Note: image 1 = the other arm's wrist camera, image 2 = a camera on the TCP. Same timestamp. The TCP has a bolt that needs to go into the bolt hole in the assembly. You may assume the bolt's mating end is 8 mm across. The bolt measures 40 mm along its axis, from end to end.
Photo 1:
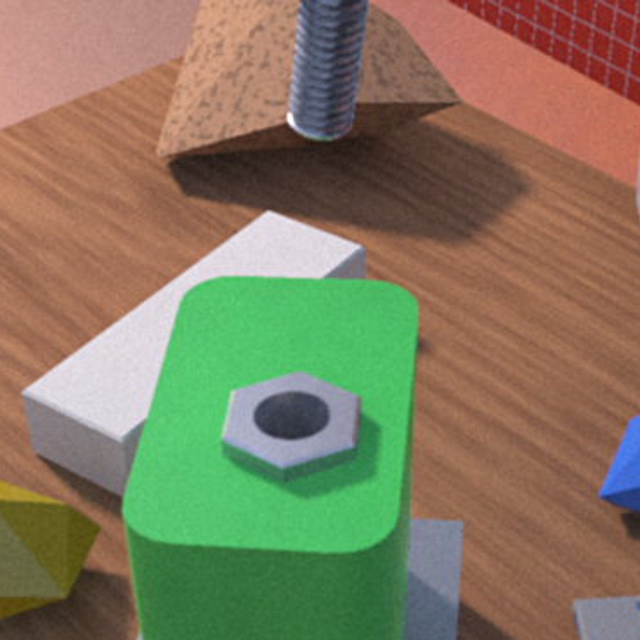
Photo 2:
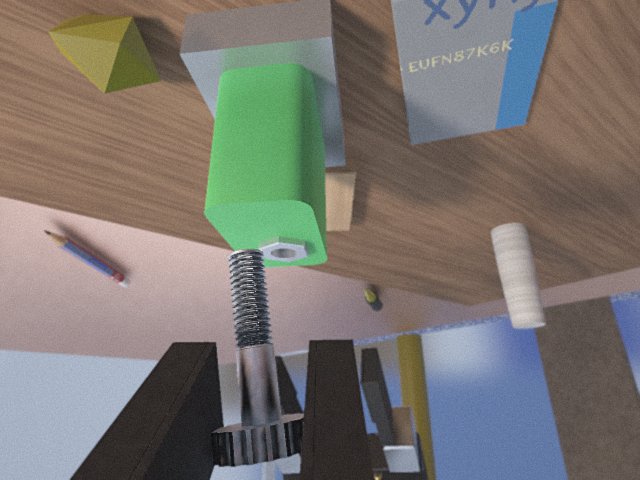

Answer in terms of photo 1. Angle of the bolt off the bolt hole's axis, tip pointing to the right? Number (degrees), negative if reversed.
-6.4

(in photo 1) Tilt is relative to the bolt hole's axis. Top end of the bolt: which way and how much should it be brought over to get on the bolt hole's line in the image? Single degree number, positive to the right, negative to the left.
-6.4°

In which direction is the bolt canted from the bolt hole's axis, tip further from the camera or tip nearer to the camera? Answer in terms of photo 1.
Further

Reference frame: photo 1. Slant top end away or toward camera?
away

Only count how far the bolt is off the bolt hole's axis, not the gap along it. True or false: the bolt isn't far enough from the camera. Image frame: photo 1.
False

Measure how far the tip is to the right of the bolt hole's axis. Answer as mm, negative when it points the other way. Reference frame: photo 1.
+4.0

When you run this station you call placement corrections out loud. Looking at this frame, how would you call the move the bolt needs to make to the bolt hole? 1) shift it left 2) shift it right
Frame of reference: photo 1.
1
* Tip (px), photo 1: (320, 121)
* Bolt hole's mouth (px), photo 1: (291, 415)
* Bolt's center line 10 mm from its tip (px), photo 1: (328, 46)
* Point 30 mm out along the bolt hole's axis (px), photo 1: (283, 169)
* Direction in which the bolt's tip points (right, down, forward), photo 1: [-0.06, 0.60, 0.80]
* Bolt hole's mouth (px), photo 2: (284, 253)
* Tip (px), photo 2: (245, 253)
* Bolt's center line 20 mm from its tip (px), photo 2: (254, 346)
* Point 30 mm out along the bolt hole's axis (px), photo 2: (281, 349)
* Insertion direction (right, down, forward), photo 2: [-0.01, -0.92, 0.40]
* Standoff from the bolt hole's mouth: 14.7 mm
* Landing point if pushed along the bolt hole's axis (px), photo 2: (249, 195)
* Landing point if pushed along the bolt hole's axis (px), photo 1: (321, 228)

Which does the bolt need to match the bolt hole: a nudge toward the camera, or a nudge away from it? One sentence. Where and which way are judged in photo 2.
It needs a nudge away from the camera.
